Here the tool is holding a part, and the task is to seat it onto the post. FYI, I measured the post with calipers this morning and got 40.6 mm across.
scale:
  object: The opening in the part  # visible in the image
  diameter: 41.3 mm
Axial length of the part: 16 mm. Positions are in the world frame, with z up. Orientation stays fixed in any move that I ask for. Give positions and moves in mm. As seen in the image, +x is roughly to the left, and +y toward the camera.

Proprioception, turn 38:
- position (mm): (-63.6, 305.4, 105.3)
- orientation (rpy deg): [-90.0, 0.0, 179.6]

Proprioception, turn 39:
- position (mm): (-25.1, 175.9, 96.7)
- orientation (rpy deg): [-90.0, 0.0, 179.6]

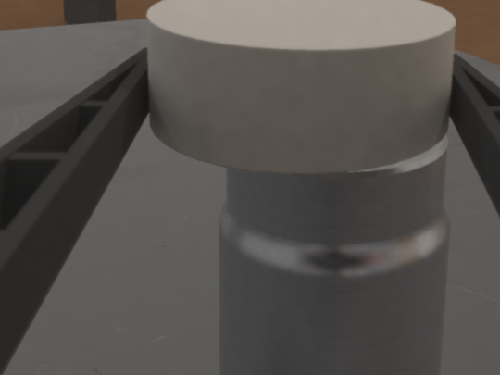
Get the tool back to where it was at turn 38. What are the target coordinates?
(-63.6, 305.4, 105.3)

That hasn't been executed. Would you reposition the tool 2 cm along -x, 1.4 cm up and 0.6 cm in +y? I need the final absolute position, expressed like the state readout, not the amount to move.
(-45.1, 181.9, 110.7)

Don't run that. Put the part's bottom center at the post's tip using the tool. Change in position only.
(-6.8, -22.9, -10.4)
